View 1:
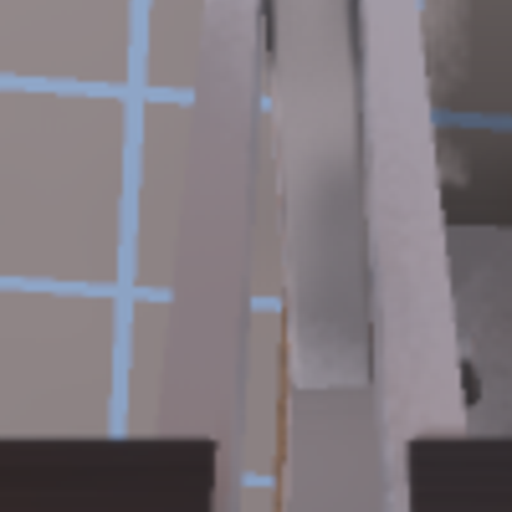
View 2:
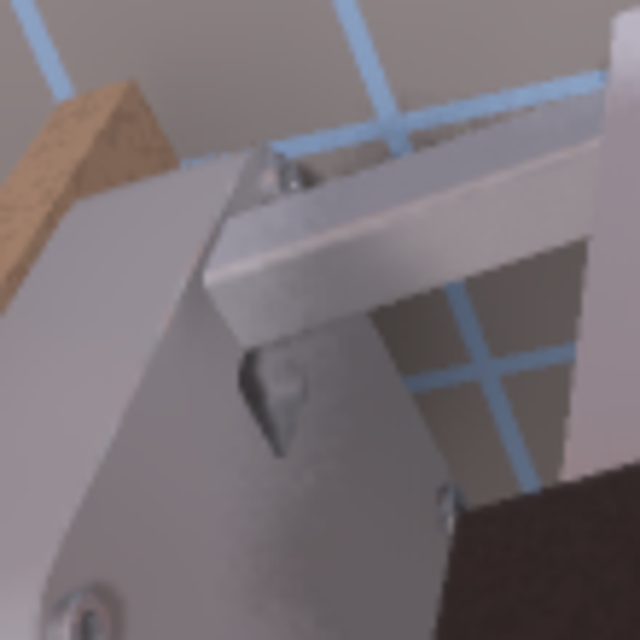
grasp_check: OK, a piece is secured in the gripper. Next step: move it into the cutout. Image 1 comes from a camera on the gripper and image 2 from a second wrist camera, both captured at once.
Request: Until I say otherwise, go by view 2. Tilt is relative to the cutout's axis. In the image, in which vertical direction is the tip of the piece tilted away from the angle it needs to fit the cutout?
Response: Down
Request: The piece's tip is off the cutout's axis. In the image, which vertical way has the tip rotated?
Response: Down
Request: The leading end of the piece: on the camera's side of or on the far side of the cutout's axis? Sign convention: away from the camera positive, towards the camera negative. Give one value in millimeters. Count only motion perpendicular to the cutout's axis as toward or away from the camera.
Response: -7
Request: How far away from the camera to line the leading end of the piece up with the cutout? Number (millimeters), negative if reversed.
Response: +7
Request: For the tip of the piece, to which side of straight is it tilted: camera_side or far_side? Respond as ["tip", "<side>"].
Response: ["tip", "far_side"]
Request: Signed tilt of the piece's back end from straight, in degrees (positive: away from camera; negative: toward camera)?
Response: -1.7°
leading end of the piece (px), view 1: (331, 351)
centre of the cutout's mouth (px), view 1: (432, 365)
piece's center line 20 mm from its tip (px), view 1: (324, 221)
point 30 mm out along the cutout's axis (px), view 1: (439, 167)
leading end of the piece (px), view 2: (239, 282)
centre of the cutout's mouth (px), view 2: (274, 382)
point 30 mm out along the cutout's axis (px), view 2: (549, 303)
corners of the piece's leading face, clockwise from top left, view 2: (231, 211), (276, 284), (248, 356), (199, 280)
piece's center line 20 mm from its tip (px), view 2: (420, 220)
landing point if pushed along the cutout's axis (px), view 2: (224, 287)
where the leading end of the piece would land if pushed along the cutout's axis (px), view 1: (331, 362)
